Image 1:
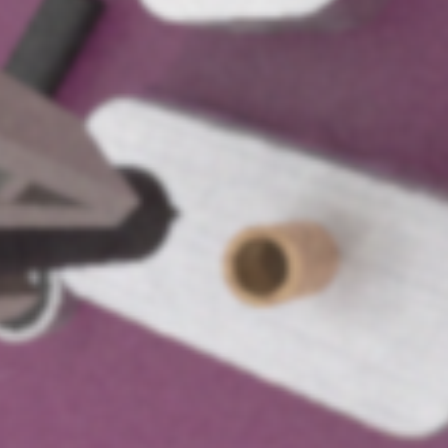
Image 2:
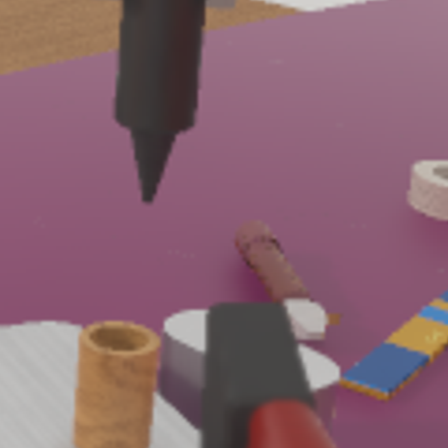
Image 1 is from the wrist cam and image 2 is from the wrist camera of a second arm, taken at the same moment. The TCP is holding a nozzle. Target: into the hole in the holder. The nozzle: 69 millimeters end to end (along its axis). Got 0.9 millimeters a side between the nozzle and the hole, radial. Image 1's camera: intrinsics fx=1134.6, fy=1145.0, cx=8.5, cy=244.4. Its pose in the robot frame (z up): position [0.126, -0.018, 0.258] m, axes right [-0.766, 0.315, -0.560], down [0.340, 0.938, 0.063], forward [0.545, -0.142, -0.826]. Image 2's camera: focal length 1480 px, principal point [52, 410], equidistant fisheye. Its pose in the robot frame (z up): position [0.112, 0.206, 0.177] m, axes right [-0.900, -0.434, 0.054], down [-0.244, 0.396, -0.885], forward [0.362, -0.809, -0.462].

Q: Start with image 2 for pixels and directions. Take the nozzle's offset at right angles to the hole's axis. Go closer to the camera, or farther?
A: Closer.

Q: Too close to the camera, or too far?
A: Too far.
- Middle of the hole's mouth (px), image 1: [260, 266]
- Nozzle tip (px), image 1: [177, 213]
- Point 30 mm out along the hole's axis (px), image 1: [189, 281]
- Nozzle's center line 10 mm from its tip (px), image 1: [148, 213]
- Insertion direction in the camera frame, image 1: [0.56, -0.06, 0.83]
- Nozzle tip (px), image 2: [147, 202]
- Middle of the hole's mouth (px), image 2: [119, 338]
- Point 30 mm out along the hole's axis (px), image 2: [131, 187]
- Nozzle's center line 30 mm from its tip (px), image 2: [160, 46]
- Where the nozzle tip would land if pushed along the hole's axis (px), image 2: [138, 315]
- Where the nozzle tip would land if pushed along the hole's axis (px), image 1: [232, 208]
